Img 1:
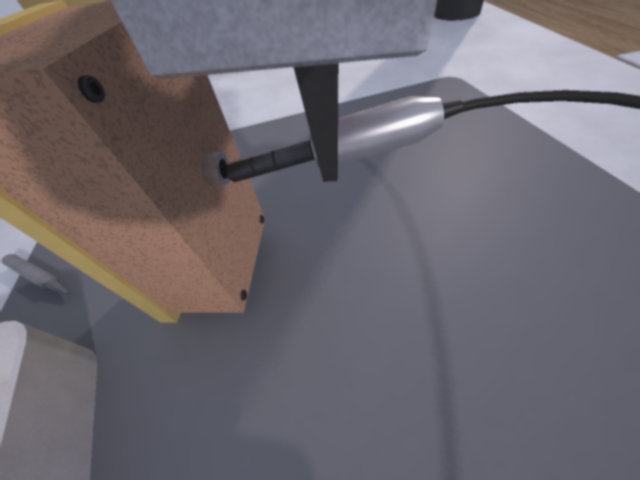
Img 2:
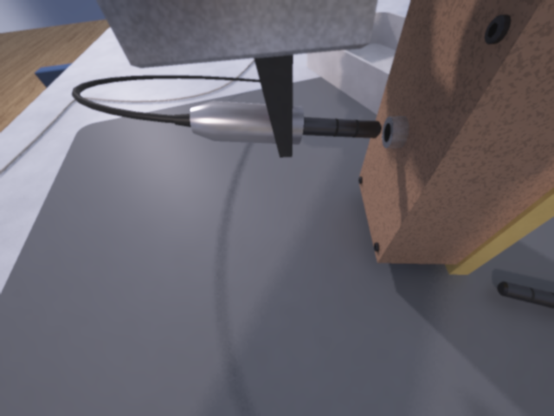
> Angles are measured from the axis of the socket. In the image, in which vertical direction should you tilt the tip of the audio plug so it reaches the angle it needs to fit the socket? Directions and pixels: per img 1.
Up

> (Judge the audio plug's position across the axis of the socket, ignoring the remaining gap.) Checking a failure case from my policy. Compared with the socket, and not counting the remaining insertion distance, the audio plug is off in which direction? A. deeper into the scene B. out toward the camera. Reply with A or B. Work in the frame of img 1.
B

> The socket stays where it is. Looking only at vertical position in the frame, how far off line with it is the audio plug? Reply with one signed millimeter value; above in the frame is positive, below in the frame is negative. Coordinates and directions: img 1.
-2 mm
